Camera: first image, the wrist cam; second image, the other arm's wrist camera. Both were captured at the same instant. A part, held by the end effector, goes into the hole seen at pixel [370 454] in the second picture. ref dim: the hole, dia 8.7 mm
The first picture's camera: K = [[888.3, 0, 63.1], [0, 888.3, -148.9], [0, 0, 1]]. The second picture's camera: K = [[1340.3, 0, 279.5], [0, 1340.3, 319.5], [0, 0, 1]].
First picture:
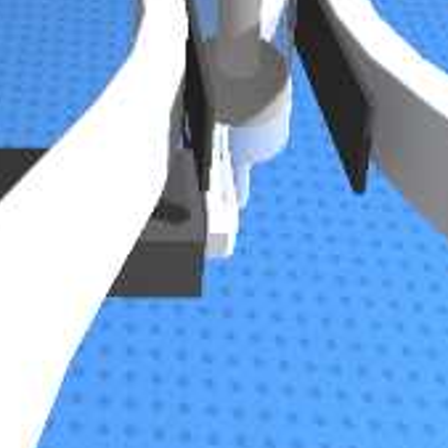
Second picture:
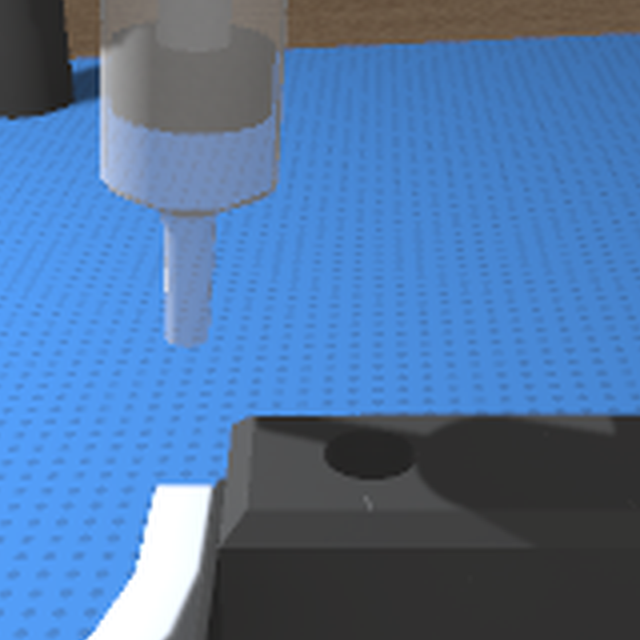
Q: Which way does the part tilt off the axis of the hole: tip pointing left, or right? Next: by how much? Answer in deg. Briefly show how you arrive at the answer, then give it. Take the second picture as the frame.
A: Tip at [187, 337]
20 mm back along its center line: [191, 141]
If it were straight, that would be at [176, 140]
The difference has a component of 14.8 px right
At about 11.09 px/mm, that's 14.8 / 11.09 = 1.3 mm
Its back end leans asin(1.3 / 20) = 4° that way, so its tip points left
=> left, 4°

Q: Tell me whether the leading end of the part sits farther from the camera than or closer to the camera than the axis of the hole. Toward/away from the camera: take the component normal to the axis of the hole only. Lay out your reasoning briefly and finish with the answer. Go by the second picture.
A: The second picture: tip at [187, 337], hole at [370, 454]
The first picture: tip at [234, 199], hole at [125, 186]
Let g be the gap along the axis, d the offset away from the second picture's camera, and s the offset to the right in the second picture
s ≈ -17.1 mm
In the second picture it looks 10.9 mm out along the axis: 0.84 g + 0.53 d + 0.04 s = 10.9
In the first picture it looks -0.8 mm out along the axis: 0.67 g - 0.74 d - 0.08 s = -0.8
Solving: g = 7.6 mm, d = 9.8 mm
=> farther
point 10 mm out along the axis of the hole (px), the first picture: [126, 145]
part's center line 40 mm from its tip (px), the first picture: [239, 5]
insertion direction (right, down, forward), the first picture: [0.00, 0.89, 0.46]
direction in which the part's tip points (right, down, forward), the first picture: [0.07, 0.89, 0.46]
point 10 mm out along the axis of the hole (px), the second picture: [371, 359]
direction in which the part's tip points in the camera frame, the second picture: [-0.05, 0.89, 0.45]
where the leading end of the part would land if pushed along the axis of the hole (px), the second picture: [190, 404]
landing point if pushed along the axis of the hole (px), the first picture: [230, 231]

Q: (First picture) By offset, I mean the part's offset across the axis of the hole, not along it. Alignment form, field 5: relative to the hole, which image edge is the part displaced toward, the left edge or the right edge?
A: Right edge

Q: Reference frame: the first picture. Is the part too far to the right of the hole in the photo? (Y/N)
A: Y
